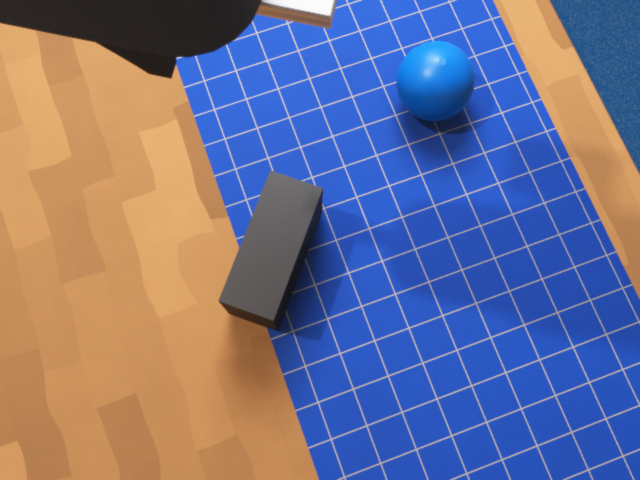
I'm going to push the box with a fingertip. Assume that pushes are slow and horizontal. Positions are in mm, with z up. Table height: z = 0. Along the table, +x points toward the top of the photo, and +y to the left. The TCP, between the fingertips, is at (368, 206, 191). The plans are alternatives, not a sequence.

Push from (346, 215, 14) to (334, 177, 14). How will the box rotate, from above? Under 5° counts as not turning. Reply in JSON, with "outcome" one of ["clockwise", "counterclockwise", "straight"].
{"outcome": "counterclockwise"}

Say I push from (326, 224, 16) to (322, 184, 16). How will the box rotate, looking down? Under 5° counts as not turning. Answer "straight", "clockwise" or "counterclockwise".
counterclockwise

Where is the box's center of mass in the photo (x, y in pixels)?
(274, 253)

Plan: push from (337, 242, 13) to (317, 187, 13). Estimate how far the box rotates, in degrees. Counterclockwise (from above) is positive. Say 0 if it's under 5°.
33

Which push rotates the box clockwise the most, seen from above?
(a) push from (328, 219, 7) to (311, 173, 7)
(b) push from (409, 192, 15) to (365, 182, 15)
(b)

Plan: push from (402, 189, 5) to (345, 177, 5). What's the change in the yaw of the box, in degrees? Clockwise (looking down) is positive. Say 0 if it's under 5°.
18

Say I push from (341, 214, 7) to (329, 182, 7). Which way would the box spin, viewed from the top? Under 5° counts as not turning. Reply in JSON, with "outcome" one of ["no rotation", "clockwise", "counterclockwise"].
{"outcome": "counterclockwise"}
